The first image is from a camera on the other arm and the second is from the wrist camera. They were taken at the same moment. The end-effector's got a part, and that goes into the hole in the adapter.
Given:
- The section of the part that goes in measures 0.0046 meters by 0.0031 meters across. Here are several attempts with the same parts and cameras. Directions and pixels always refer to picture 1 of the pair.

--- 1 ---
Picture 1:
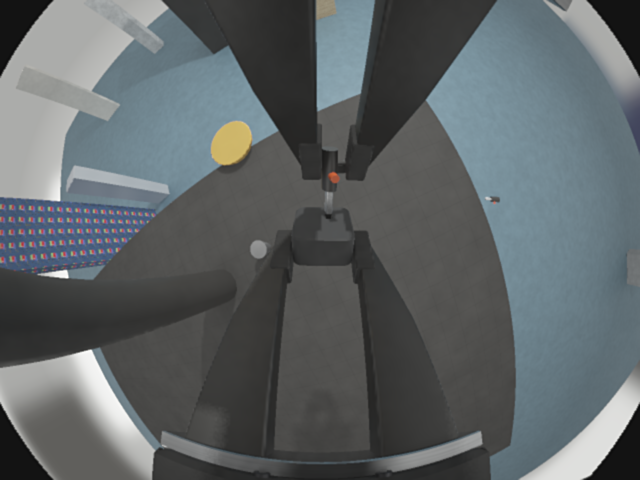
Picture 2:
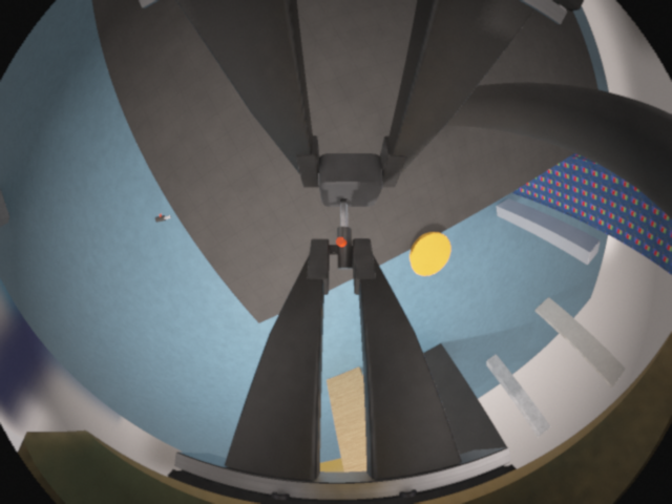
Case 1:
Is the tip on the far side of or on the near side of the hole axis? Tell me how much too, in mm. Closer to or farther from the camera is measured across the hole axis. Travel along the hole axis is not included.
Far side, 2.1 mm
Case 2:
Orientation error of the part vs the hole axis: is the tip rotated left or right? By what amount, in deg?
0.0°
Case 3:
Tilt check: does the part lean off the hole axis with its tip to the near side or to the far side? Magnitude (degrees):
Far side, 0.6°
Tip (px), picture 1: (328, 212)

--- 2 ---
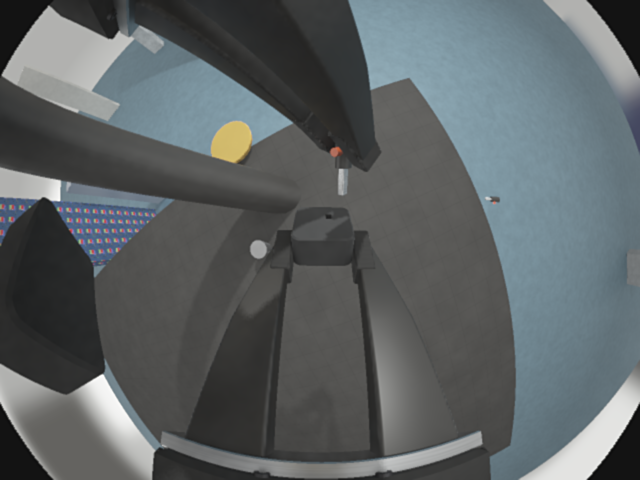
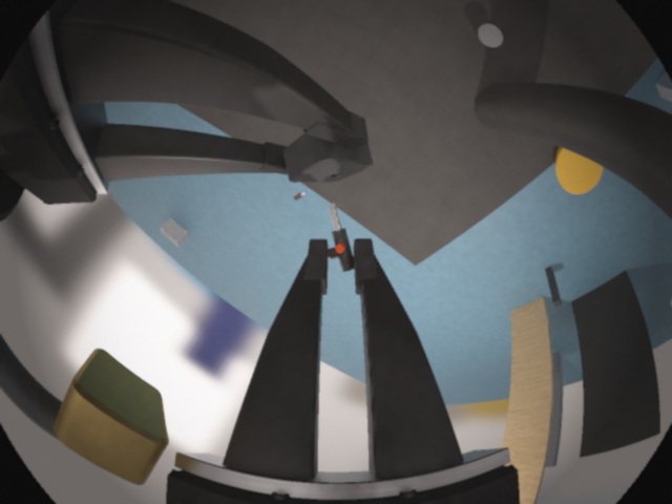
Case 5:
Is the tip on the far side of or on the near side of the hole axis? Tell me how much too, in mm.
Far side, 0.8 mm
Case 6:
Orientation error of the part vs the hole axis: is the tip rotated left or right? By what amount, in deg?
Right, 0.4°
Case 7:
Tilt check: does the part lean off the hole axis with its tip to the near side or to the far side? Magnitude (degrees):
Near side, 5.3°
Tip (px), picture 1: (342, 193)

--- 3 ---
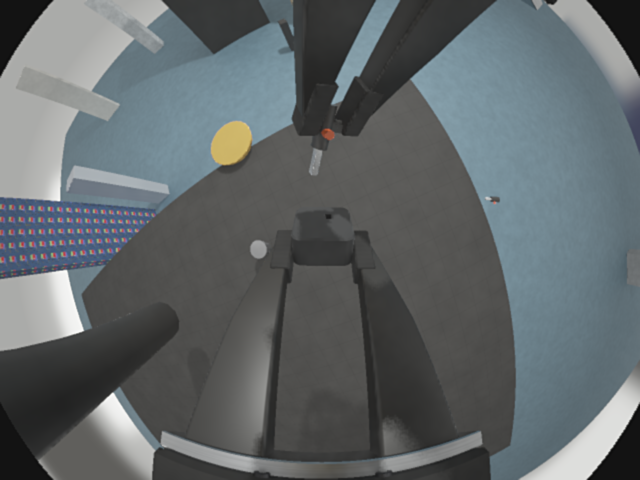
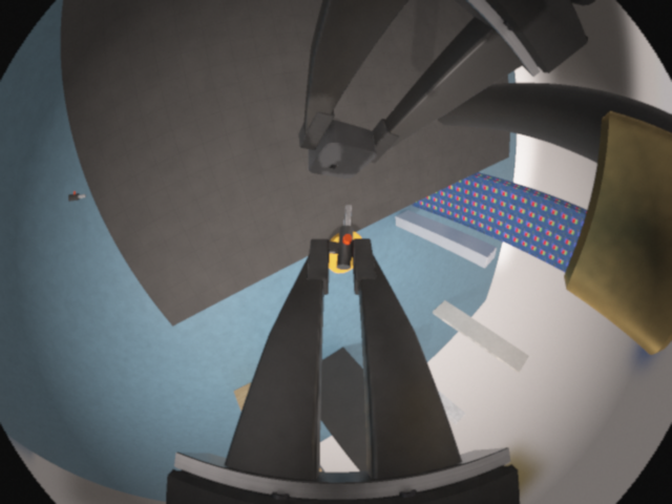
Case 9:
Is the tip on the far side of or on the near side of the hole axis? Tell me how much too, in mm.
Far side, 0.1 mm
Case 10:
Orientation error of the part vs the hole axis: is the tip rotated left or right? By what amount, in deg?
Left, 11.4°
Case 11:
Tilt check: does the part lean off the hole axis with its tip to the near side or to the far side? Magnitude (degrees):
Far side, 3.9°
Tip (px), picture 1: (313, 173)

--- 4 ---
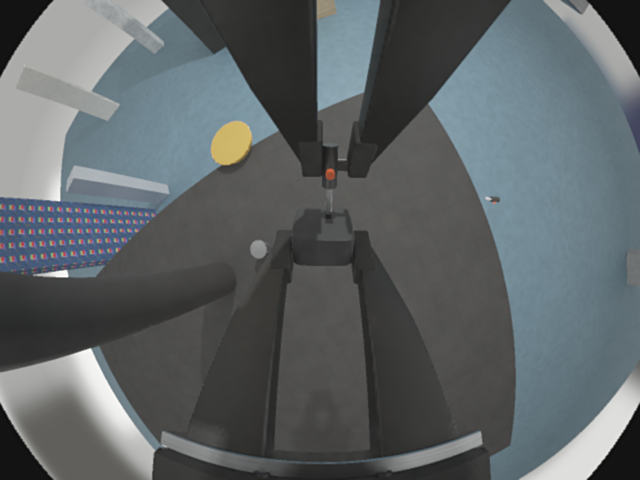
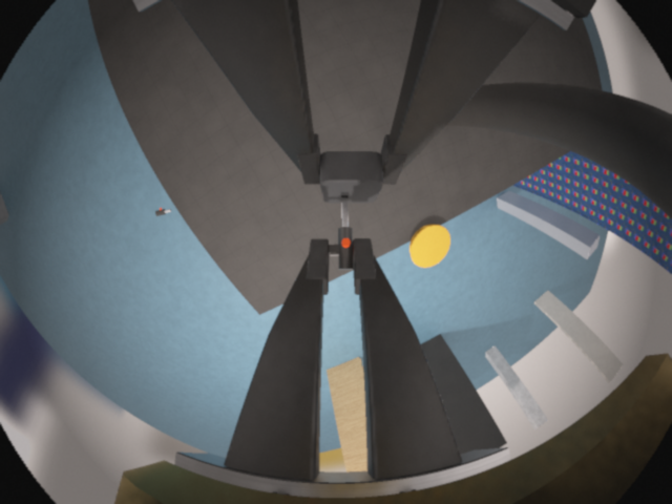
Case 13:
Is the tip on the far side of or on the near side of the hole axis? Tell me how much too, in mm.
0.0 mm
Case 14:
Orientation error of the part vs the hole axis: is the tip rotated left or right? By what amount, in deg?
0.0°
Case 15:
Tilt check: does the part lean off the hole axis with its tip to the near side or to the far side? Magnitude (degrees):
0.0°
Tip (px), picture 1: (328, 210)

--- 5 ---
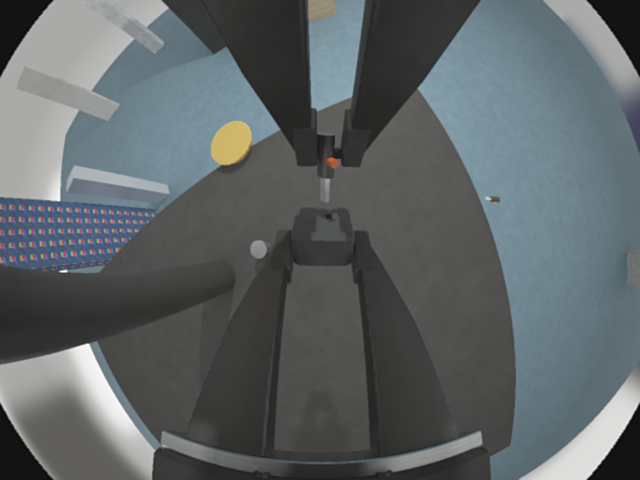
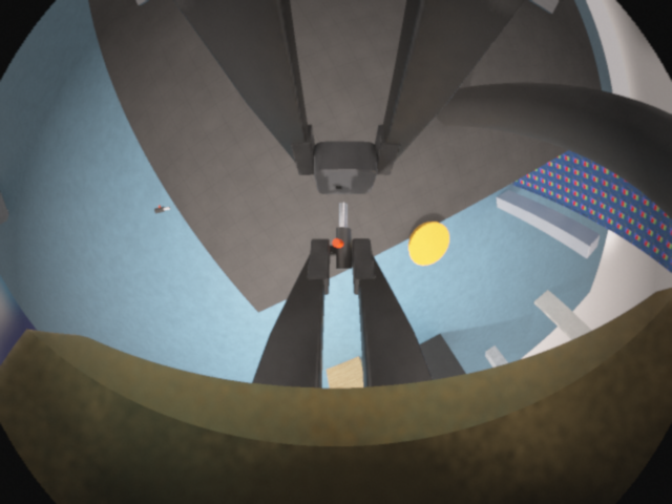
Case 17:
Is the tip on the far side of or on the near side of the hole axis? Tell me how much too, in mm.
Far side, 0.9 mm
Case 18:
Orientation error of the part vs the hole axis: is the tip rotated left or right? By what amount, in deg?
0.0°
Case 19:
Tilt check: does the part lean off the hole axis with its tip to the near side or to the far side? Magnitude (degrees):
0.0°
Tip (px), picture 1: (324, 200)
